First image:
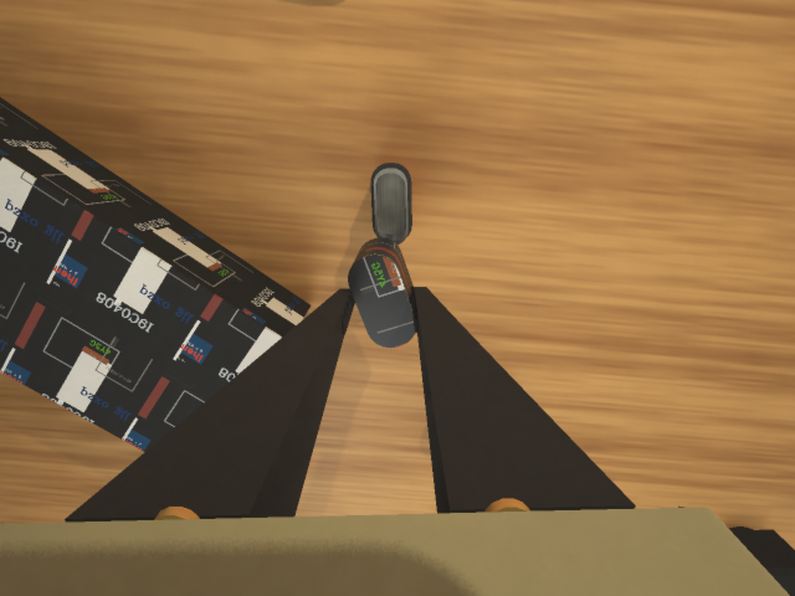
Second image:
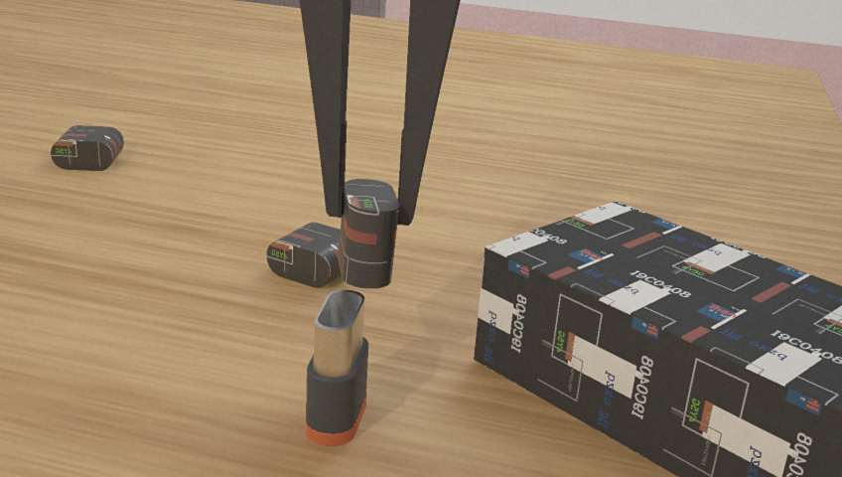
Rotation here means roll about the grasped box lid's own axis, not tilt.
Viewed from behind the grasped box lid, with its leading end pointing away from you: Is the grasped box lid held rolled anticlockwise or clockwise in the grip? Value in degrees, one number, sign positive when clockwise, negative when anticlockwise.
-17.6
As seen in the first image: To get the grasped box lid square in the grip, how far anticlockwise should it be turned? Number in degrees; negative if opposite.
-17.6
